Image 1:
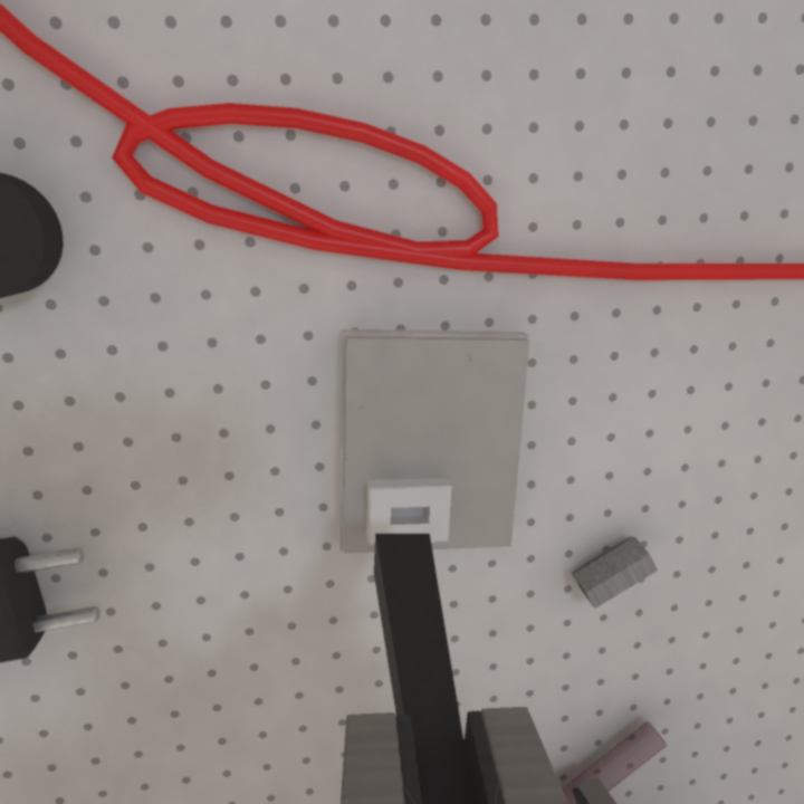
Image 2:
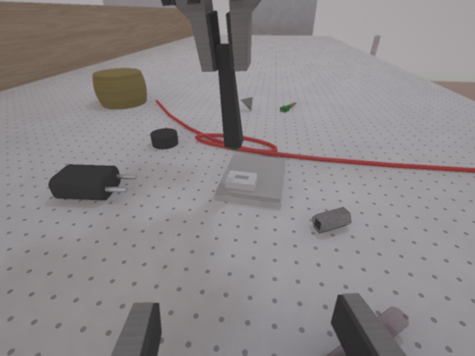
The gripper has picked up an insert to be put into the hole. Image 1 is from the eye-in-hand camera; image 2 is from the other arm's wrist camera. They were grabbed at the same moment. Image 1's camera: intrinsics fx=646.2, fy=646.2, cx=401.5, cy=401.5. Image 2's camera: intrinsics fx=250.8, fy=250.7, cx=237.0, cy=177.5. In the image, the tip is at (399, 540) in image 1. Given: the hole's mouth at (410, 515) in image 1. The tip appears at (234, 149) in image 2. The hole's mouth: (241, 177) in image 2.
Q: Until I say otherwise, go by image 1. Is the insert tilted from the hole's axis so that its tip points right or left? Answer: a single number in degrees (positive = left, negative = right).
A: -5
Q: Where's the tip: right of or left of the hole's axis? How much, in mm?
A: Left, 5.0 mm
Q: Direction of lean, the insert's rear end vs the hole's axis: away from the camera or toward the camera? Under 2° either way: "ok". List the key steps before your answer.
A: Tip at (399, 540)
50 mm back along its center line: (424, 697)
If it were straight, that would be at (441, 670)
The difference has a component of 21.2 px away from the camera
At about 4.58 px/mm, that's 21.2 / 4.58 = 4.6 mm
Its rear end leans asin(4.6 / 50) = 5° that way, so its tip points toward the camera
Final answer: Away
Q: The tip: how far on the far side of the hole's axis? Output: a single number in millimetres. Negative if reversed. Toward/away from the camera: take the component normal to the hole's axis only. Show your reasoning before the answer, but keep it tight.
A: Image 1: tip at (399, 540), hole at (410, 515)
Image 2: tip at (234, 149), hole at (241, 177)
Let g be the gap along the axis, d the offset away from image 1's camera, and s the offset to the right in image 1
s ≈ -5.0 mm
In image 1 it looks 4.8 mm out along the axis: 0.45 g + 0.89 d + 0.03 s = 4.8
In image 2 it looks 22.3 mm out along the axis: 0.84 g - 0.54 d + 0.09 s = 22.3
Solving: g = 23.1 mm, d = -6.1 mm
Final answer: -6.1
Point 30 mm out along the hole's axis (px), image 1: (430, 567)
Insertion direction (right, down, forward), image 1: [-0.16, -0.26, 0.95]
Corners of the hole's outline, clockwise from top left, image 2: (235, 174), (249, 176), (247, 179), (234, 178)
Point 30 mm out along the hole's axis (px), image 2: (242, 144)
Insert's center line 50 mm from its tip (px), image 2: (228, 87)
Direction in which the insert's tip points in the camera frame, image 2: [0.08, 0.77, 0.63]
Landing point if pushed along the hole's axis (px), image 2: (234, 173)
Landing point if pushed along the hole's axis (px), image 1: (387, 503)
